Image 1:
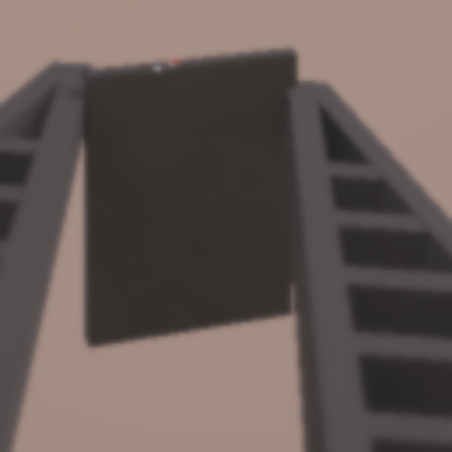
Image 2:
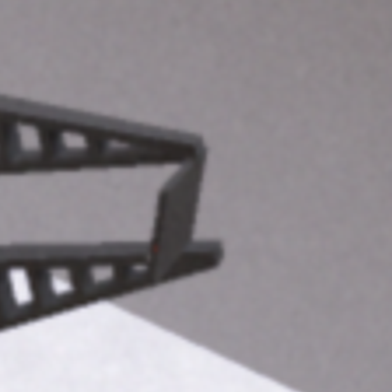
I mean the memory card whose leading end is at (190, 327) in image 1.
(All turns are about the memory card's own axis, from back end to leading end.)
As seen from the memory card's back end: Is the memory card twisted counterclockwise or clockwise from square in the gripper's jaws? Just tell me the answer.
Counterclockwise

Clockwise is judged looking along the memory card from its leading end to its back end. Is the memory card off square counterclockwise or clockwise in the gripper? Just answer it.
Clockwise

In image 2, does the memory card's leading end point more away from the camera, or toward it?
Toward

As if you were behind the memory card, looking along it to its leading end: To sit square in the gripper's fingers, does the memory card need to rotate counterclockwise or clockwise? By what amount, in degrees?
18 degrees clockwise

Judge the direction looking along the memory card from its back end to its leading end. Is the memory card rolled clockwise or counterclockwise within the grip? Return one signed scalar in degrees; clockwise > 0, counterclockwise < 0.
-18
